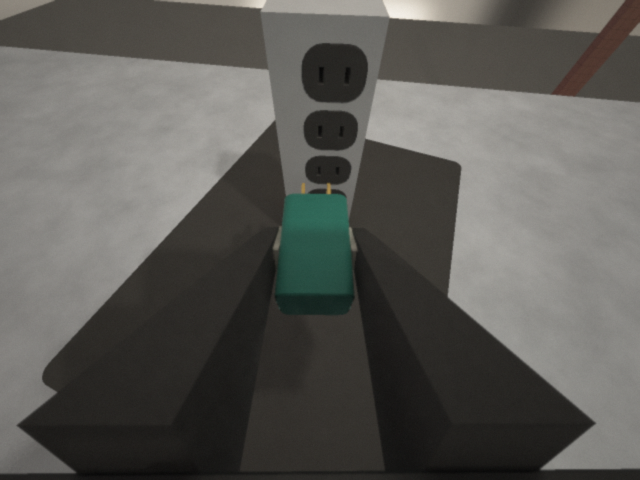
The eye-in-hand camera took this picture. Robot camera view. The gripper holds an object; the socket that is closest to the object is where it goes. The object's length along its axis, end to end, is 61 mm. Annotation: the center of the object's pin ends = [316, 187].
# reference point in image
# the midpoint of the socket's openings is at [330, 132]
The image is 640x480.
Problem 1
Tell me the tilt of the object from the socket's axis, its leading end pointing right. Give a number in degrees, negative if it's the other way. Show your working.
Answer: Leading end at [316, 187]
50 mm back along its center line: [314, 278]
If it were straight, that would be at [311, 277]
The difference has a component of 3.0 px right
At about 2.51 px/mm, that's 3.0 / 2.51 = 1.2 mm
Its back end leans asin(1.2 / 50) = 1° that way, so its leading end points left
Answer: -1

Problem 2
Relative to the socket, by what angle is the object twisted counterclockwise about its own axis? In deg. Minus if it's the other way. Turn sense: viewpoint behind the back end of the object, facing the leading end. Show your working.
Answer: Across its leading end, its midline runs from [302, 187] to [329, 187]
Matched to the socket, that would run from [302, 187] to [329, 187]
So it's rolled about 0°
Answer: 0

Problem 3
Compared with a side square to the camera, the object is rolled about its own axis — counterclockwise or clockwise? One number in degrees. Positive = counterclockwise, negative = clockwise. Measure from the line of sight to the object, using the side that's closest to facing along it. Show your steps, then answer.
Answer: Across its leading end, its midline runs from [302, 187] to [329, 187]
Square to the camera, that would run from [302, 187] to [329, 187]
So it's rolled about 0°
Answer: 0

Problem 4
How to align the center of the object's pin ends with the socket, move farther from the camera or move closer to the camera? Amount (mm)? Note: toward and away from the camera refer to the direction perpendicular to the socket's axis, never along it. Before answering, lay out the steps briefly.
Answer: Leading end at [316, 187], socket at [330, 132]
Gap along the axis ≈ 40.6 mm
Pushed straight in, it lands at [318, 139]
Its miss has a component of 7.7 px farther from the camera
Scale that way ≈ 1.53 px/mm
Offset = 7.7 / 1.53 = 5.0 mm
Answer: 5.0 mm closer
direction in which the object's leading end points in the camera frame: [0.00, -0.84, 0.54]
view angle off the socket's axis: 32 degrees
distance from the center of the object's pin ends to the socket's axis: 8.9 mm
